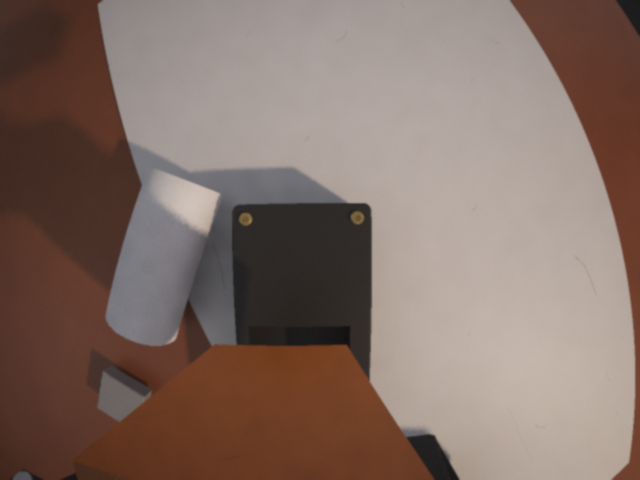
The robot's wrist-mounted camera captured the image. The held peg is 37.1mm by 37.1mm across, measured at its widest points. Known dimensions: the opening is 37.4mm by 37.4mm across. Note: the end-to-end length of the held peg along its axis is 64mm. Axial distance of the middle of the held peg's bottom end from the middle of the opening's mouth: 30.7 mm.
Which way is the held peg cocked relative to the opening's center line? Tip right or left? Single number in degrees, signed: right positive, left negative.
-1

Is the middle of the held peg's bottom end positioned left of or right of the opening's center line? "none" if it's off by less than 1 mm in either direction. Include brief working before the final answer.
Tip at (281, 406), opening at (300, 373)
Gap along the axis ≈ 30.7 mm
Pushed straight in, it lands at (289, 366)
Its miss has a component of 11.3 px left
Scale that way ≈ 2.67 px/mm
Offset = 11.3 / 2.67 = 4.2 mm
Answer: Left

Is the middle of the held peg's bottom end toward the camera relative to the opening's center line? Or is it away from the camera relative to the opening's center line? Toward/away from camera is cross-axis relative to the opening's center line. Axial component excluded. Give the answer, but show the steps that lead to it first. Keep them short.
Tip at (281, 406), opening at (300, 373)
Gap along the axis ≈ 30.7 mm
Pushed straight in, it lands at (289, 366)
Its miss has a component of 5.4 px toward the camera
Scale that way ≈ 2.37 px/mm
Offset = 5.4 / 2.37 = 2.3 mm
Answer: Toward

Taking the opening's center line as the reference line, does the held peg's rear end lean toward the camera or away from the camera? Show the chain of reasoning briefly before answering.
If it were straight, the held peg would be seen about 31° from end-on
It's seen about 24° from end-on
Its rear end leans 31 - 24 = 7° toward the camera, so its tip points away from the camera
Answer: Toward

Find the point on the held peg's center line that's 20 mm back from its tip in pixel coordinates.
(277, 439)

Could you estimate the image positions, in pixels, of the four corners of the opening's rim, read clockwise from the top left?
(248, 326), (350, 326), (348, 413), (254, 413)

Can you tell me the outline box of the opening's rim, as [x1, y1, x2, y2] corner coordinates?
[248, 326, 350, 413]

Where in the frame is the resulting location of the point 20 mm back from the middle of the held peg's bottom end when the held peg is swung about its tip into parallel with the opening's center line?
(273, 447)
